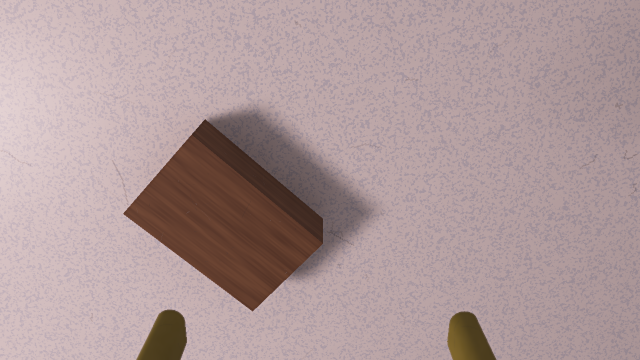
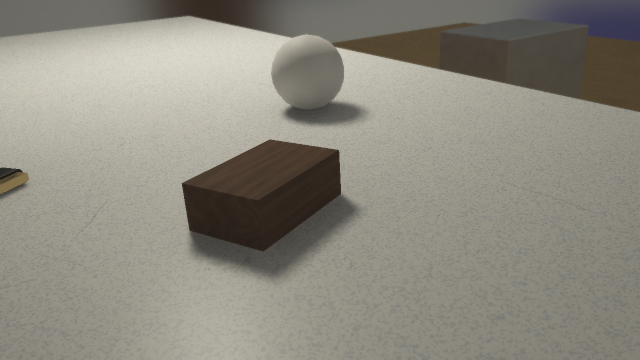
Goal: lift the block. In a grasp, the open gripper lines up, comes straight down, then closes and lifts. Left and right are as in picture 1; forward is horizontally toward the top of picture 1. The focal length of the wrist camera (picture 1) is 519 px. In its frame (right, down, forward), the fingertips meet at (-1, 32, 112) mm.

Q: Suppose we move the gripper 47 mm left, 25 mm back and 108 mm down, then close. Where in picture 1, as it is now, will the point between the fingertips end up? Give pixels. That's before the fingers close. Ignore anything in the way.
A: (207, 221)

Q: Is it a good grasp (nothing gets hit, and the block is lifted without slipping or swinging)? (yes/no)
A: no

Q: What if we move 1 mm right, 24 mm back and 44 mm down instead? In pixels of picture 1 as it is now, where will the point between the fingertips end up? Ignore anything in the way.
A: (319, 305)

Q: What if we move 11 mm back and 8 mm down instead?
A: (317, 344)

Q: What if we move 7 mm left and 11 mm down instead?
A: (286, 298)

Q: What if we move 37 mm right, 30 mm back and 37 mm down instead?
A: (438, 333)

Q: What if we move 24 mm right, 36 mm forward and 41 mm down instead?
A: (409, 120)
